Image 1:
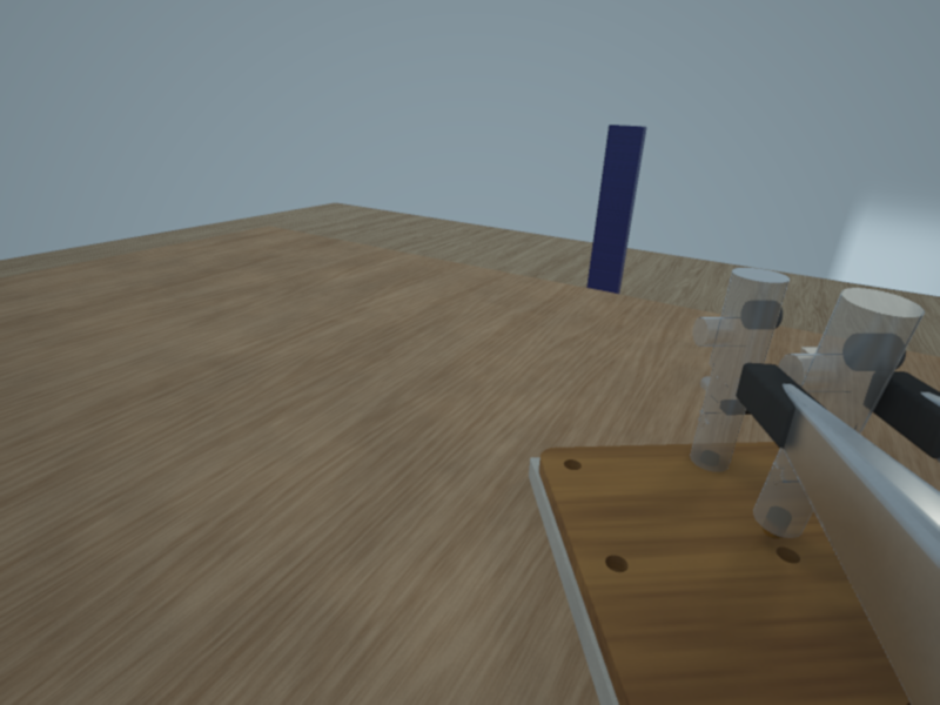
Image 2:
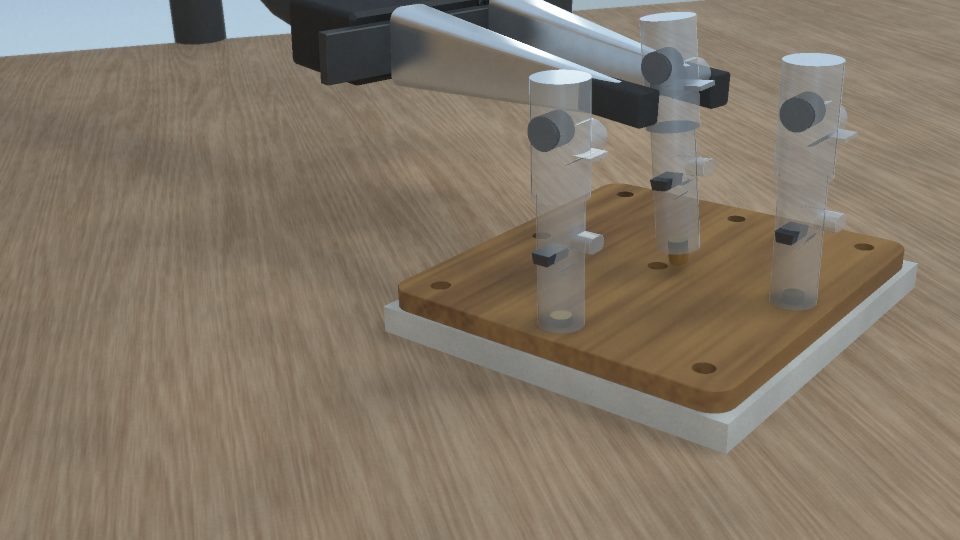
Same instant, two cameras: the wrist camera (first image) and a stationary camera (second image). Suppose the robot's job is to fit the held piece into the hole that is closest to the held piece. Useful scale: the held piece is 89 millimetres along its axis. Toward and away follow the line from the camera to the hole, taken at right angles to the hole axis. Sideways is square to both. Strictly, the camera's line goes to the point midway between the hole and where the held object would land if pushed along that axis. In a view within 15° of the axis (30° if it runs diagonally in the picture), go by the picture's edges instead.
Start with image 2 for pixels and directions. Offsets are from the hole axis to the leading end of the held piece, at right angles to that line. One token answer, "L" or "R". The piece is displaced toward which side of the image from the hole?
R

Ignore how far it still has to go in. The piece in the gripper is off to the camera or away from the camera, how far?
To the camera, 3 mm.

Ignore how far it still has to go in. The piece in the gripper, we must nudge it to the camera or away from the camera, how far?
Away from the camera, 3 mm.

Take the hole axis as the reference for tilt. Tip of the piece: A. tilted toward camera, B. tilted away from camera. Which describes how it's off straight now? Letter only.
A

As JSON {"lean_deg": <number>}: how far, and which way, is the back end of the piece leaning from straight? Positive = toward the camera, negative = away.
{"lean_deg": -2}

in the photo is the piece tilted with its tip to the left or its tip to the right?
right
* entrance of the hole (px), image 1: (787, 555)
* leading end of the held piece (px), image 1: (771, 532)
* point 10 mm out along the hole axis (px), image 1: (796, 532)
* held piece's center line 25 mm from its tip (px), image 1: (797, 478)
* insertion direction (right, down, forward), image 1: [-0.04, 0.91, 0.42]
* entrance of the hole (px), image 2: (657, 265)
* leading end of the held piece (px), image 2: (678, 262)
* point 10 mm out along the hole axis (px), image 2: (658, 240)
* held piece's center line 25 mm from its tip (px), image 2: (675, 196)
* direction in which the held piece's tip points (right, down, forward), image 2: [0.11, 0.93, 0.34]
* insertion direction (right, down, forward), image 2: [0.03, 0.92, 0.39]
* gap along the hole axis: 3 mm
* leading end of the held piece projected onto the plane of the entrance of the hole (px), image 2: (678, 269)
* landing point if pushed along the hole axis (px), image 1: (769, 538)

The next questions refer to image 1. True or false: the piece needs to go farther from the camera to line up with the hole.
False

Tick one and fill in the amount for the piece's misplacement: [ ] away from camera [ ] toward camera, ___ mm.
Away from camera, 5 mm

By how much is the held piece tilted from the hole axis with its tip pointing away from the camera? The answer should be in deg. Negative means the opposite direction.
3
